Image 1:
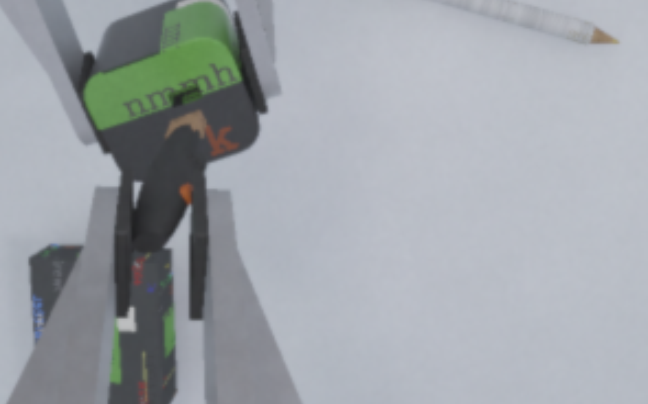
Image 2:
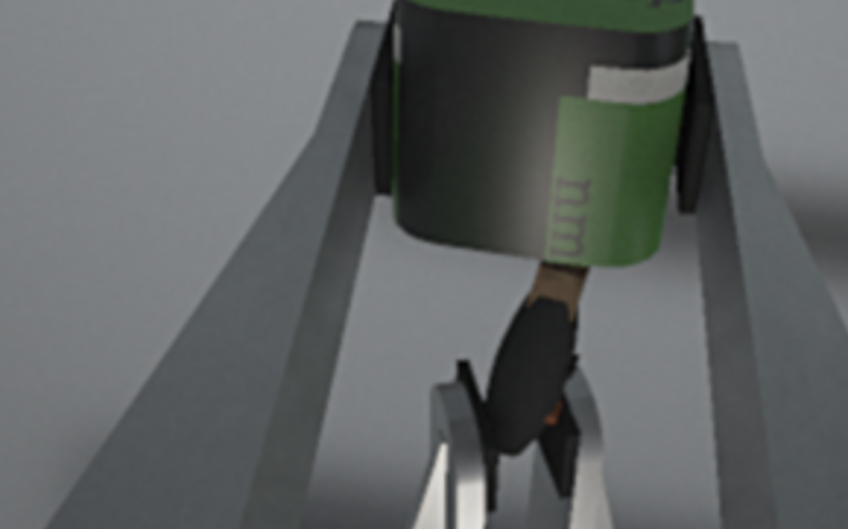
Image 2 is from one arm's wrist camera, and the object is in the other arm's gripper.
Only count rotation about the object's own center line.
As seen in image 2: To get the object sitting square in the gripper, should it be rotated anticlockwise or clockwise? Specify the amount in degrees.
anticlockwise, 30°
